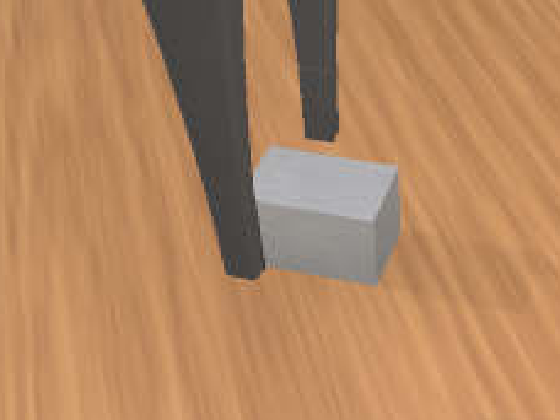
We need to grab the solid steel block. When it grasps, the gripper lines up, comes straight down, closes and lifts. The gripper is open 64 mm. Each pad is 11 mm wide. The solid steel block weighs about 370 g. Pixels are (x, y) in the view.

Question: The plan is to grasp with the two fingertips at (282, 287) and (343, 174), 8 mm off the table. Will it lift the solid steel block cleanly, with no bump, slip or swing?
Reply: Yes.
